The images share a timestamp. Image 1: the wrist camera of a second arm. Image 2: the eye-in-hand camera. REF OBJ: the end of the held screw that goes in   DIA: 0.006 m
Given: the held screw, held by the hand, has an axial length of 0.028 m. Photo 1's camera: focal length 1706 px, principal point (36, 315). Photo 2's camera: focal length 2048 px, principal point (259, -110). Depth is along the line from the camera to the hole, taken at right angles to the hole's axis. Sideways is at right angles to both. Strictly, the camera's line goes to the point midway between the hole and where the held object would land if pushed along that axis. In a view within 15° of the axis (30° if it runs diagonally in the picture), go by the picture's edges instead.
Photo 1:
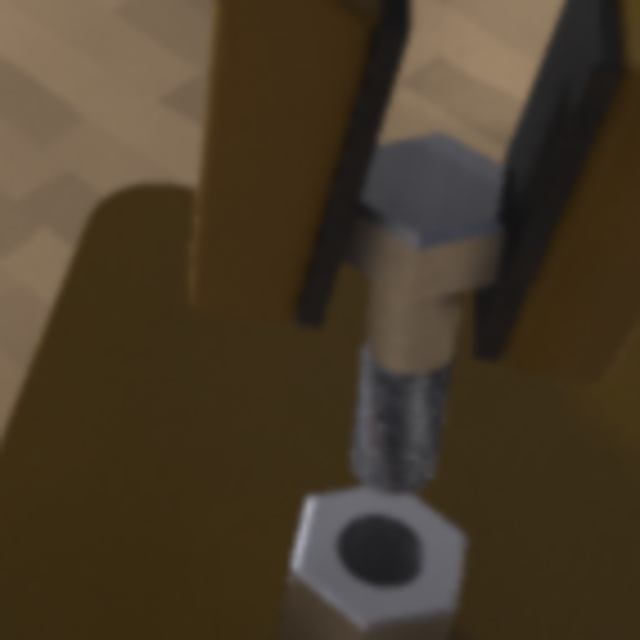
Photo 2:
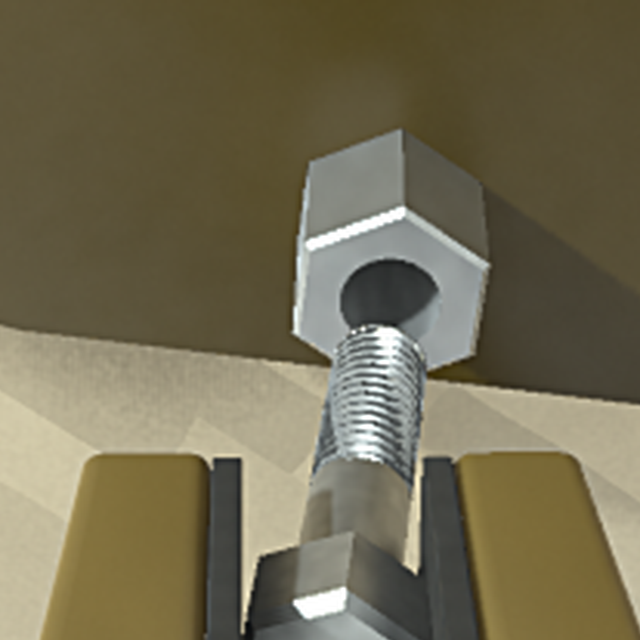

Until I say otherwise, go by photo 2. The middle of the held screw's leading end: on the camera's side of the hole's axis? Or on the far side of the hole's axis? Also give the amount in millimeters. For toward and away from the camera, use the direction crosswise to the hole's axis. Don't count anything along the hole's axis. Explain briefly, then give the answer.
Photo 2: tip at (380, 363), hole at (390, 302)
Photo 1: tip at (392, 465), hole at (381, 550)
Let g be the gap along the axis, d the offset away from photo 2's camera, and s the offset to the right in photo 2
s ≈ -0.7 mm
In photo 2 it looks 3.7 mm out along the axis: 0.54 g + 0.84 d = 3.7
In photo 1 it looks 6.1 mm out along the axis: 0.59 g - 0.79 d + 0.18 s = 6.1
Solving: g = 8.8 mm, d = -1.3 mm
=> camera's side, 1.3 mm
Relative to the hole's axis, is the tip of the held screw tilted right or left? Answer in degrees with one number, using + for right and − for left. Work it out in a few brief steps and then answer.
Tip at (380, 363)
20 mm back along its center line: (347, 578)
If it were straight, that would be at (382, 580)
The difference has a component of 35.2 px left
At about 18.82 px/mm, that's 35.2 / 18.82 = 1.9 mm
Its back end leans asin(1.9 / 20) = 5° that way, so its tip points right
=> 5
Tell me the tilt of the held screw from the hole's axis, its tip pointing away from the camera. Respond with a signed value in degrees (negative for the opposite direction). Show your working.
Tip at (380, 363)
20 mm back along its center line: (347, 578)
If it were straight, that would be at (382, 580)
The difference has a component of 1.1 px towards the camera
At about 15.22 px/mm, that's 1.1 / 15.22 = 0.1 mm
Its back end leans asin(0.1 / 20) = 0° that way
=> 0
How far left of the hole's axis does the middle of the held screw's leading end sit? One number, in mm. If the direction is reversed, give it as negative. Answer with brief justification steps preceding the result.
Tip at (380, 363), hole at (390, 302)
Gap along the axis ≈ 8.8 mm
Pushed straight in, it lands at (379, 286)
Its miss has a component of 10.3 px left
Scale that way ≈ 15.1 px/mm
Offset = 10.3 / 15.1 = 0.7 mm
=> 0.7
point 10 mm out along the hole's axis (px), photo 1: (405, 471)
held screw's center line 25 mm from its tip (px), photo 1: (426, 214)
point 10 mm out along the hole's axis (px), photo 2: (391, 391)
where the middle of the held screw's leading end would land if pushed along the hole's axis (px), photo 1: (372, 535)
